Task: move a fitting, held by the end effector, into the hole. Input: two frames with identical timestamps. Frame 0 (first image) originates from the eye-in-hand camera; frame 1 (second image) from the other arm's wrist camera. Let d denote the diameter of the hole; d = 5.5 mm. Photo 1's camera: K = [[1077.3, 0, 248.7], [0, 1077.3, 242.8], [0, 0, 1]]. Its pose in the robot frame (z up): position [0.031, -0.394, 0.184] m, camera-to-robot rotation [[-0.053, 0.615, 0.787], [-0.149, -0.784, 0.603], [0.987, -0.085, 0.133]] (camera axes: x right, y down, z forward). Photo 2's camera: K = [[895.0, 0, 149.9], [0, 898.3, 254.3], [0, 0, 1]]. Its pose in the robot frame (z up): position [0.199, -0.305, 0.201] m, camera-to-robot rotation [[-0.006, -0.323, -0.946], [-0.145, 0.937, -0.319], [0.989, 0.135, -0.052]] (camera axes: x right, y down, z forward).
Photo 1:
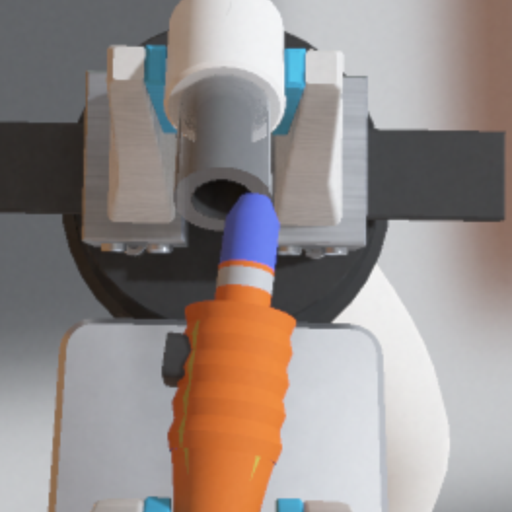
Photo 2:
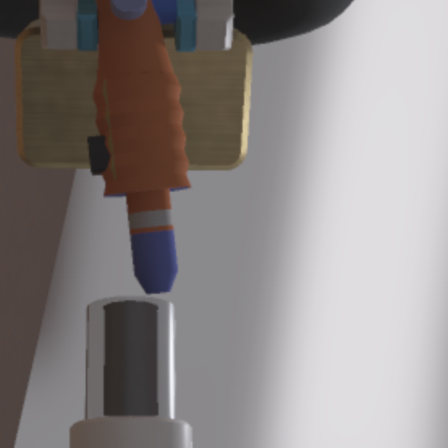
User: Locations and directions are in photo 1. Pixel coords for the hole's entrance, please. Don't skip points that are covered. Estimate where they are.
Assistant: (222, 199)

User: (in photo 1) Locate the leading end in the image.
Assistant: (255, 199)

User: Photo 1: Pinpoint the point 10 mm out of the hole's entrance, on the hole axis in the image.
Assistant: (220, 286)

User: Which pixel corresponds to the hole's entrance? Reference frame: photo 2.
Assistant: (130, 308)

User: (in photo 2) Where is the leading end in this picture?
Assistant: (158, 292)

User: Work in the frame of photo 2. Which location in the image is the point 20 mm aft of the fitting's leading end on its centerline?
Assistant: (138, 109)

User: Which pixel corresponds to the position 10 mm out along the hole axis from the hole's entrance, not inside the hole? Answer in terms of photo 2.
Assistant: (130, 218)

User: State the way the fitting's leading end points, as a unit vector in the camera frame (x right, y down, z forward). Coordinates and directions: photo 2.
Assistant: [0.11, 0.99, 0.01]

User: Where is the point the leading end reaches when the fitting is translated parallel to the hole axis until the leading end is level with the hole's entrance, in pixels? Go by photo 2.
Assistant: (158, 316)

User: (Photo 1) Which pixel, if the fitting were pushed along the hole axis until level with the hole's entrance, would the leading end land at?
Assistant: (255, 177)

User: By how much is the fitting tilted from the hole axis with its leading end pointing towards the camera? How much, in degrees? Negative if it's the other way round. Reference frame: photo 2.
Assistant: -19

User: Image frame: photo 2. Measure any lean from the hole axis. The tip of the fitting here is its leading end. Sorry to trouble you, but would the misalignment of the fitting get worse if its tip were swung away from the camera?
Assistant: Yes

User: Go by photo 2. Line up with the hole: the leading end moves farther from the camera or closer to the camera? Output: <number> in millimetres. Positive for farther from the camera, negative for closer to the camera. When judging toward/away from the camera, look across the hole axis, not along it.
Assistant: -3.4

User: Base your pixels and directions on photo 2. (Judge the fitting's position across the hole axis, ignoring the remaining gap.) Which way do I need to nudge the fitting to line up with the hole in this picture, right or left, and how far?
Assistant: Left, 2.9 mm

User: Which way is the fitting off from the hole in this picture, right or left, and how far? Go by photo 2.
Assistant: Right, 2.9 mm

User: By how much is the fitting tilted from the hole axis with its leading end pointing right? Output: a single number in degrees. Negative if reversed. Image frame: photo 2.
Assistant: 6

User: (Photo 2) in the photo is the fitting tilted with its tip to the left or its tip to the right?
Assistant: right

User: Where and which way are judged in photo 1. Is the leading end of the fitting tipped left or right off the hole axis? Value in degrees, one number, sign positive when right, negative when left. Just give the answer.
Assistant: 6

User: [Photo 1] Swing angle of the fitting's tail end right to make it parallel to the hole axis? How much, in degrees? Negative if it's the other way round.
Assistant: 6
